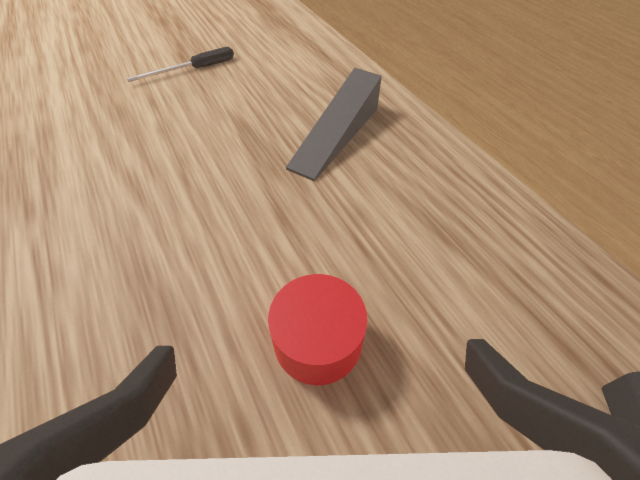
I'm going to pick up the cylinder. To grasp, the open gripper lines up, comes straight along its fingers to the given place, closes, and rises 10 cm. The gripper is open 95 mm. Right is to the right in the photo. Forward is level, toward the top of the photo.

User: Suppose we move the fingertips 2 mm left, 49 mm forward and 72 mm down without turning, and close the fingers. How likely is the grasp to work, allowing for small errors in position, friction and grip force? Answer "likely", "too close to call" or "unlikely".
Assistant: likely

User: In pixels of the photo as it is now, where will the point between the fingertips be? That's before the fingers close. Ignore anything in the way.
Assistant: (317, 319)
